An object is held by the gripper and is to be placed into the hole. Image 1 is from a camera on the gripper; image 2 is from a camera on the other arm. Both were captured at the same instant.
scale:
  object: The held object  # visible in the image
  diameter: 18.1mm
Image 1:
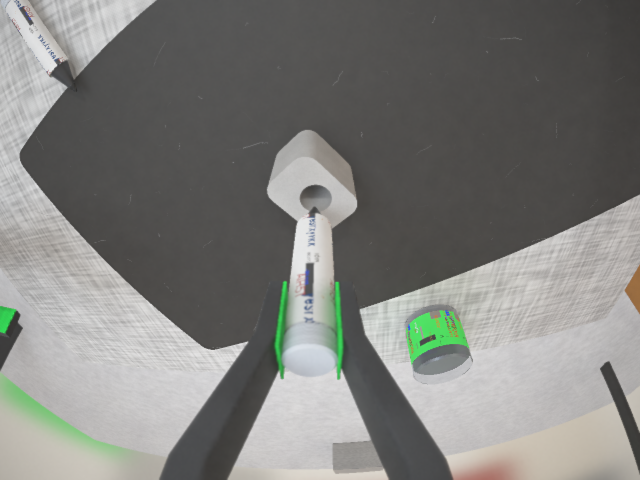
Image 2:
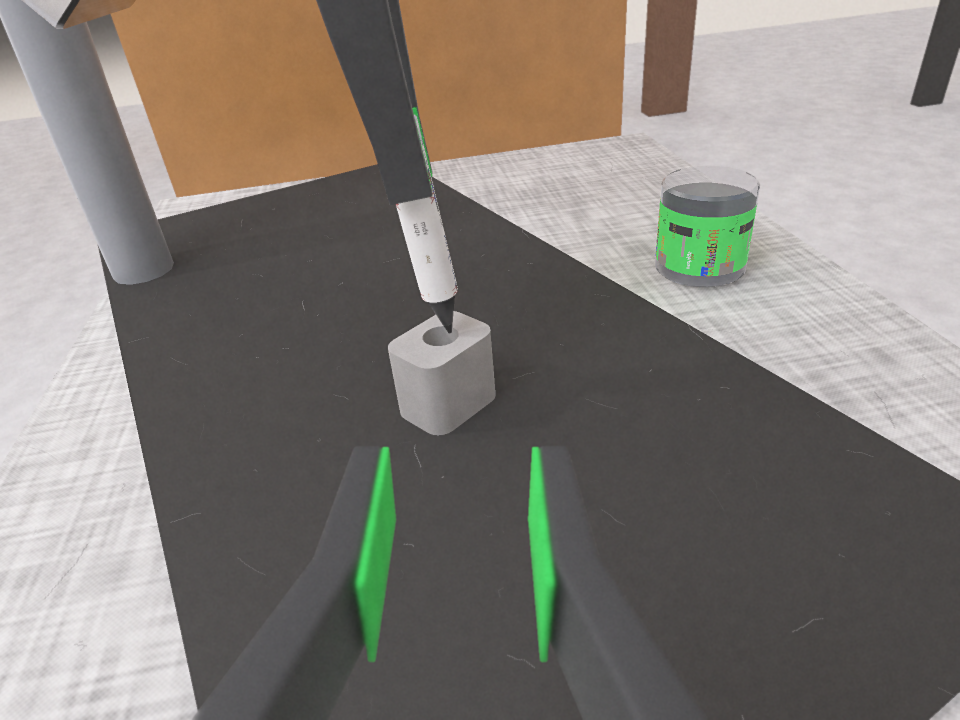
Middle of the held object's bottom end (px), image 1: (314, 207)
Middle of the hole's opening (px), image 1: (315, 198)
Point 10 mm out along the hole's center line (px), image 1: (315, 208)
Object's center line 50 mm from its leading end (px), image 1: (312, 259)
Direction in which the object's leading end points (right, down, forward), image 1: [0.00, -0.54, 0.84]
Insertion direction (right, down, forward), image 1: [0.00, -0.63, 0.78]
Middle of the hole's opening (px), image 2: (440, 335)
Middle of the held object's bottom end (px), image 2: (450, 332)
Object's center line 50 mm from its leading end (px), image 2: (426, 242)
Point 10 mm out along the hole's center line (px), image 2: (438, 319)
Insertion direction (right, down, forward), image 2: [0.08, 0.82, 0.57]
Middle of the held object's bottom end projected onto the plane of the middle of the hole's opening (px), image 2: (450, 335)
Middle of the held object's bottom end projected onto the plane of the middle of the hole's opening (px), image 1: (314, 206)
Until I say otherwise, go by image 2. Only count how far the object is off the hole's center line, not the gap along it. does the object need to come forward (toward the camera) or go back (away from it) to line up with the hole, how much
back, 1 mm
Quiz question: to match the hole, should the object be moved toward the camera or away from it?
Away from it
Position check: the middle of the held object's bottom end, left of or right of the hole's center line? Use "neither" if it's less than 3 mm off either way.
Right
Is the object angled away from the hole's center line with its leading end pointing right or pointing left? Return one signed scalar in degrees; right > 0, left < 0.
6
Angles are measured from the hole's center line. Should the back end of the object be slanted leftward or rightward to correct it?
It should be slanted rightward.
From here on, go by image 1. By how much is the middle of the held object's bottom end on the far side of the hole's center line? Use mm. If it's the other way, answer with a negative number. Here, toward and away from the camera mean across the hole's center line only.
5
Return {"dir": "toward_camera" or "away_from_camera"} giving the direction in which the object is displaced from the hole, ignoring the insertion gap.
{"dir": "away_from_camera"}
